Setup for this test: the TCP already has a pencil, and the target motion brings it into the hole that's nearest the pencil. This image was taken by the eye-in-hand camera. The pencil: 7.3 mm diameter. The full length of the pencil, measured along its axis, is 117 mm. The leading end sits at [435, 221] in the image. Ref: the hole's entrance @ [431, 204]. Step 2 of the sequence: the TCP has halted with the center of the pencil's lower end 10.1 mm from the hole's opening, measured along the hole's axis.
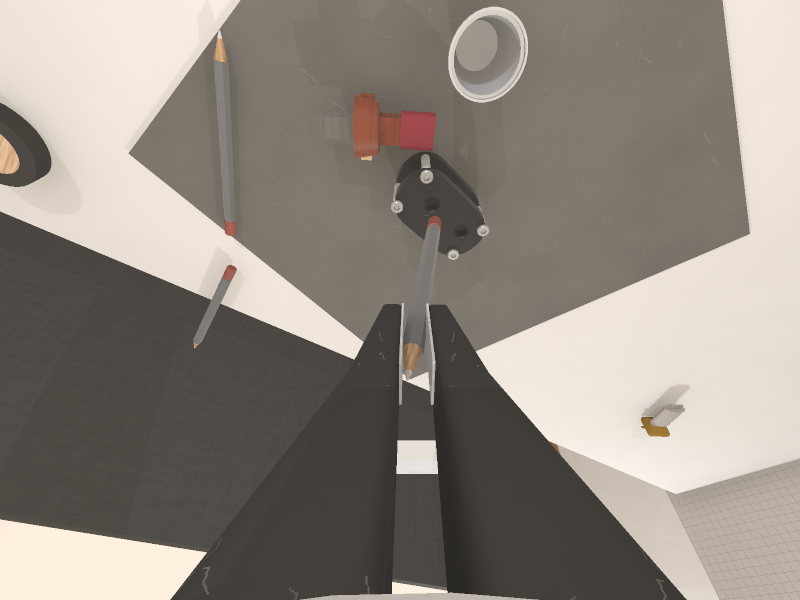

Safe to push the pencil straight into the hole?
No. Swing the pencil's back end 6 degrees right and 9 degrees farther from the camera, pivoting on its leading end. Shift the pencil 0.9 mm left and 5.2 mm closer to the camera. Then slide it straight in.
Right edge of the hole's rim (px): [439, 203]
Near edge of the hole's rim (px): [431, 197]
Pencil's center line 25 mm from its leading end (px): [431, 240]
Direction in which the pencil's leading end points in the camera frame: [0.15, -0.58, 0.80]
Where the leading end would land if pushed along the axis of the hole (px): [434, 212]
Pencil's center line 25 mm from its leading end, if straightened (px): [437, 247]
